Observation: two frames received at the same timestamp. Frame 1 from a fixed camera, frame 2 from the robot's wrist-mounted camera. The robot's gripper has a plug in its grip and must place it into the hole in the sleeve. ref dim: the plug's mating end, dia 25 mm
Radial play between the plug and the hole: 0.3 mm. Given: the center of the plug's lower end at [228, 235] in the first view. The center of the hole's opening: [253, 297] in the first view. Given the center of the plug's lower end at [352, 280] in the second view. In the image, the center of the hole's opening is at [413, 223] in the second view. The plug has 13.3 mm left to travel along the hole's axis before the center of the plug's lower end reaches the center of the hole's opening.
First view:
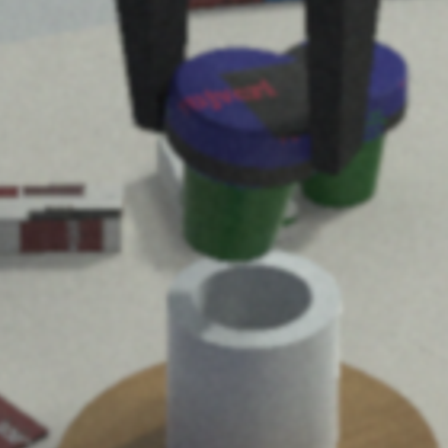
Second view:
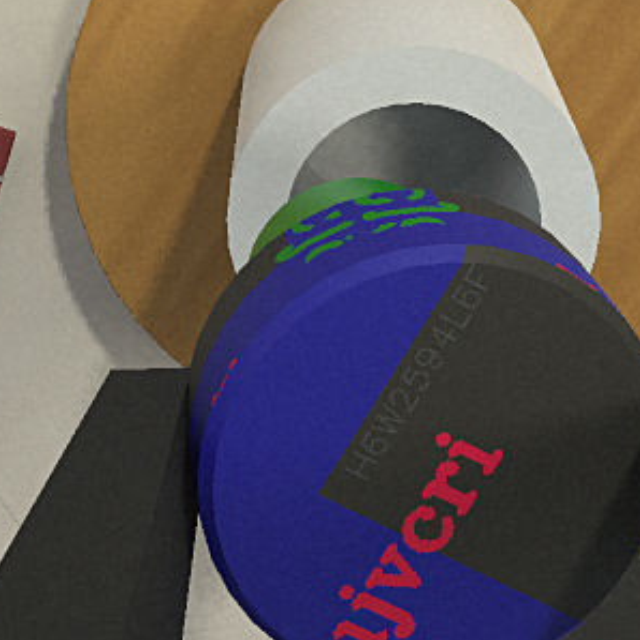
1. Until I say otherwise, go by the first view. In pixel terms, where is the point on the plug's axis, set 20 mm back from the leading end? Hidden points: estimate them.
[242, 156]
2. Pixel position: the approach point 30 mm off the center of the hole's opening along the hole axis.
[255, 174]
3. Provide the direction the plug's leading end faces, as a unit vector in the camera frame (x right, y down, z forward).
[-0.19, 0.92, 0.35]
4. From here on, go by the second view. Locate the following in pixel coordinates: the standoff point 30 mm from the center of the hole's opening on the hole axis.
[433, 365]
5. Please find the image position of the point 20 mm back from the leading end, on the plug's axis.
[395, 375]
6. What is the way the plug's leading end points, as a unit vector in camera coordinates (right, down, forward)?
[-0.13, -0.20, 0.97]
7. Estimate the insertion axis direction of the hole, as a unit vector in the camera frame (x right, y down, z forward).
[0.02, -0.24, 0.97]
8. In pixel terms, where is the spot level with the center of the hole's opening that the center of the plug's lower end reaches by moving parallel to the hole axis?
[349, 224]
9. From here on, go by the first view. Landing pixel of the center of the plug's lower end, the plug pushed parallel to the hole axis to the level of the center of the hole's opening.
[227, 289]
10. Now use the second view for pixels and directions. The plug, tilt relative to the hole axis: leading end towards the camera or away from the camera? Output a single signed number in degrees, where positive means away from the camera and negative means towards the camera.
1.1
